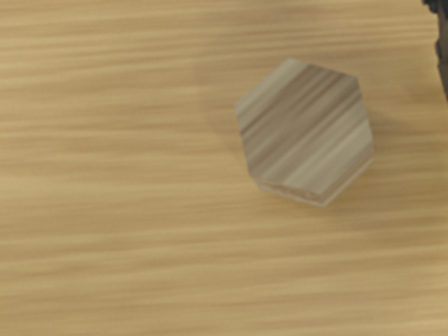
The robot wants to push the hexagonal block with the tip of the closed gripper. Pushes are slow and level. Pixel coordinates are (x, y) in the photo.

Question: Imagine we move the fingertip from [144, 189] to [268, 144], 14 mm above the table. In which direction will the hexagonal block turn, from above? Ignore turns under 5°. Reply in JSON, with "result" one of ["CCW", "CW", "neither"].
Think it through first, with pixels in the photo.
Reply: In the photo, it goes mostly right.
The center of mass is at [306, 135].
The push's line passes through the center of mass.
Pushing right, through the center of mass, slides it with almost no turn.
Answer: {"result": "neither"}
